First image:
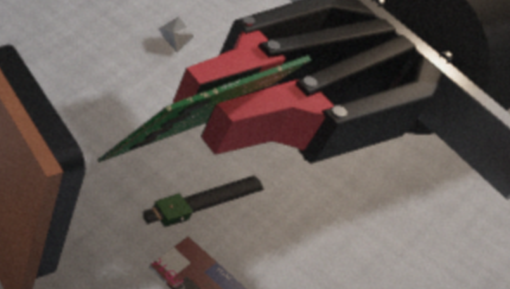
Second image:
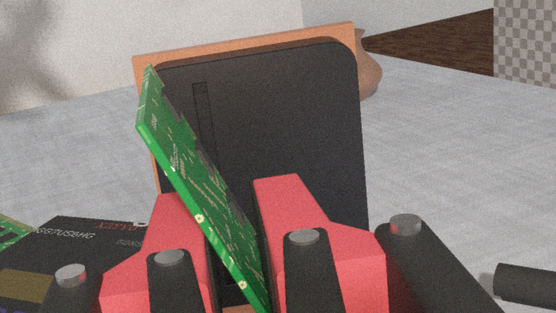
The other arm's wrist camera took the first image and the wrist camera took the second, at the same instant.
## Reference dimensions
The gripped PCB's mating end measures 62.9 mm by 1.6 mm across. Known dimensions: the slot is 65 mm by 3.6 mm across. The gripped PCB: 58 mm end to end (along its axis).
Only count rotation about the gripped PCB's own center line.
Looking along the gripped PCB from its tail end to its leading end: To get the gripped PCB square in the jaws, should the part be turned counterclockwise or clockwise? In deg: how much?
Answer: 22° clockwise
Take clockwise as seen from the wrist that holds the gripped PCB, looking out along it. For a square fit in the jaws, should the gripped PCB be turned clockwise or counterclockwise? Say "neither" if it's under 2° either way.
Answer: clockwise
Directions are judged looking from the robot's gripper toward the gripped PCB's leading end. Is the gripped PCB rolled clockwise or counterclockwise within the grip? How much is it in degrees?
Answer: 22° counterclockwise
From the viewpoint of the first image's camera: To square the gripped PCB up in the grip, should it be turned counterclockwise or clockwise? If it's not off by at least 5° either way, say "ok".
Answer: counterclockwise
